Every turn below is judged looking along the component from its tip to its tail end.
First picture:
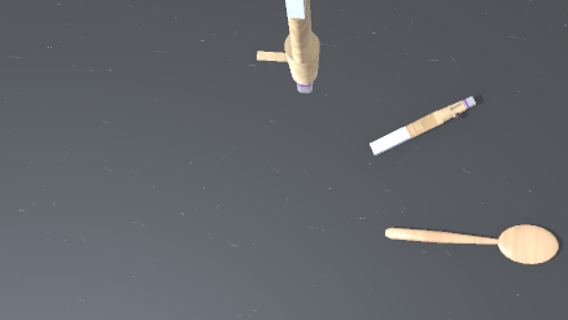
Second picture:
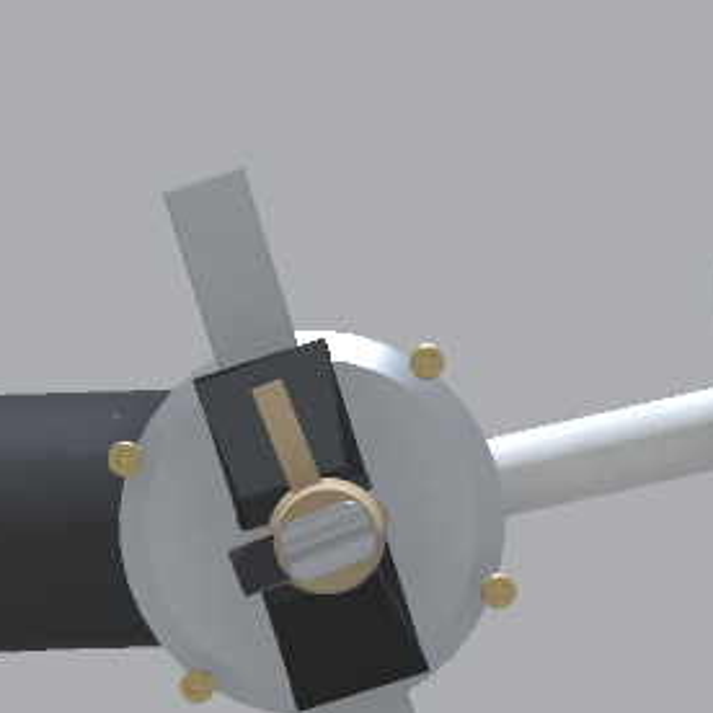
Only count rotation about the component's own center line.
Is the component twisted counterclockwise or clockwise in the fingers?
Counterclockwise
